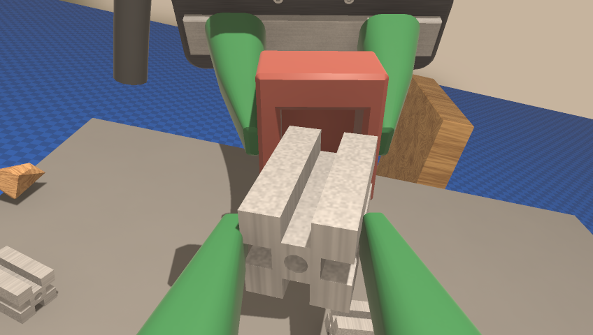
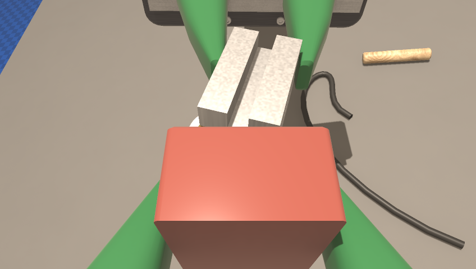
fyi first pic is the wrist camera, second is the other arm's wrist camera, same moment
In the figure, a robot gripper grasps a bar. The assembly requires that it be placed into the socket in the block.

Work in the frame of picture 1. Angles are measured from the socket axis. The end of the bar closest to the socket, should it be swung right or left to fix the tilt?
It should be swung left.

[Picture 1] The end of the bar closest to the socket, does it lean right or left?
It leans right.

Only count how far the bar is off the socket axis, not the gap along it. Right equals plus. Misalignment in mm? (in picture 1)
3 mm

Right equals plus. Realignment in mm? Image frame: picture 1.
-3 mm

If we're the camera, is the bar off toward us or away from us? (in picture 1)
away from us

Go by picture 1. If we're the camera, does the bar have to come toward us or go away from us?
toward us
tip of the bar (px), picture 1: [330, 168]
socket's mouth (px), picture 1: [320, 148]
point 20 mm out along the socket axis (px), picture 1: [324, 177]
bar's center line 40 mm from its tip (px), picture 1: [302, 245]
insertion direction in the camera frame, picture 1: [-0.01, -0.53, 0.85]
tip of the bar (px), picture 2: [237, 140]
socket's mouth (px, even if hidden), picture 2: [244, 170]
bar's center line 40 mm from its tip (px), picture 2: [261, 70]
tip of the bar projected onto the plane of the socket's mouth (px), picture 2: [237, 170]
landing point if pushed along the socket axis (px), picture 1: [327, 149]

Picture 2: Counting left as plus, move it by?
-3 mm

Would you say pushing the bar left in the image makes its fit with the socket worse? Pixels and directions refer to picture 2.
Yes
